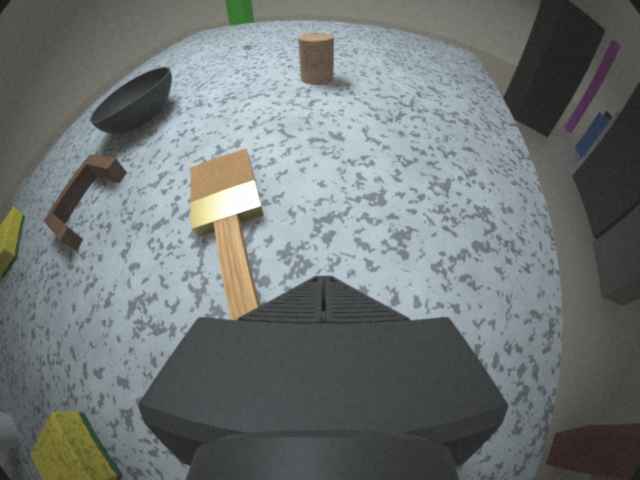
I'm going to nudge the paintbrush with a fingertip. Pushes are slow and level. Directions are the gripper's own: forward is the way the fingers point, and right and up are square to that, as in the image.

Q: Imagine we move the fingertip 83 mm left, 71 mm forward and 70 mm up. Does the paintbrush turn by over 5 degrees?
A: Yes.
